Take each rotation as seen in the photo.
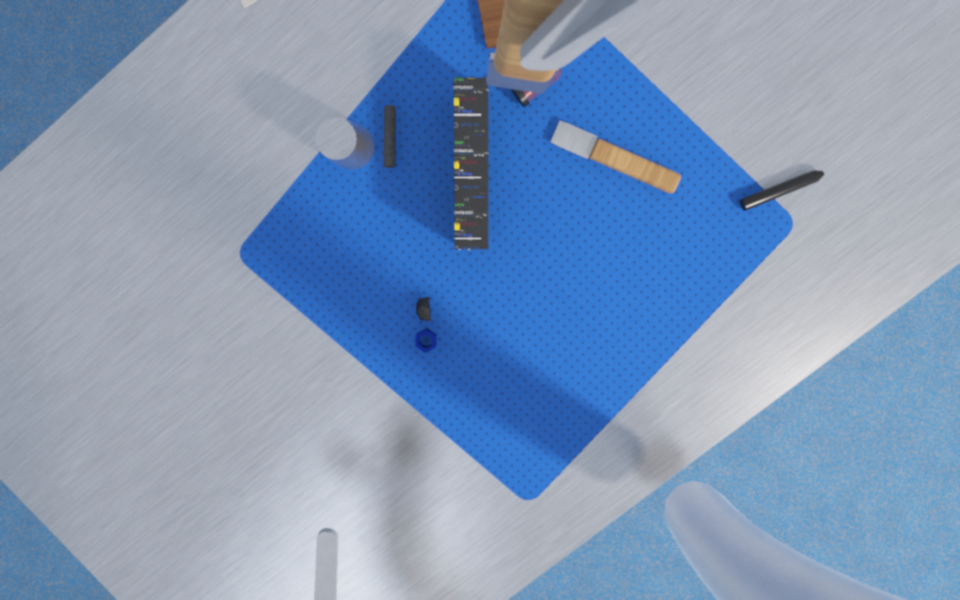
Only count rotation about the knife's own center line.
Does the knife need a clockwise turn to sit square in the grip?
No
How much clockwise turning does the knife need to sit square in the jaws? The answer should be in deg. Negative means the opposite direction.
-10
